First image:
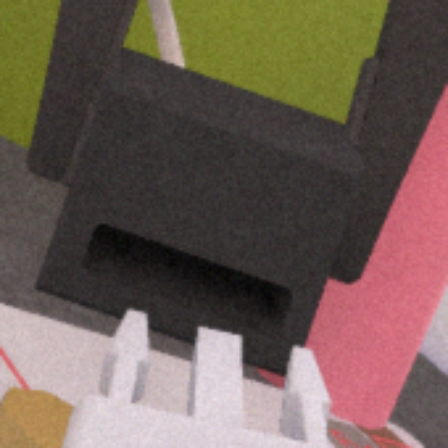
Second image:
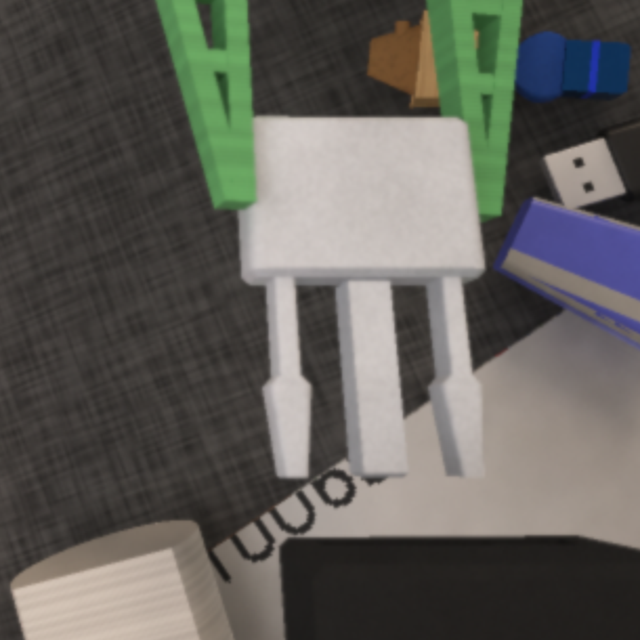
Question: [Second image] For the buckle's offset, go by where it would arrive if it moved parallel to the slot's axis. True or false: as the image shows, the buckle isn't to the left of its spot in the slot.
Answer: False

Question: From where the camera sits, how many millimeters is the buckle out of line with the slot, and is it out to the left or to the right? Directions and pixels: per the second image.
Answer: 7 mm, to the left

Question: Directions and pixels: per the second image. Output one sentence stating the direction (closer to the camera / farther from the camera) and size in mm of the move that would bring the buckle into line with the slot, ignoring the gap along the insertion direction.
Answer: Move it 3 mm closer to the camera.
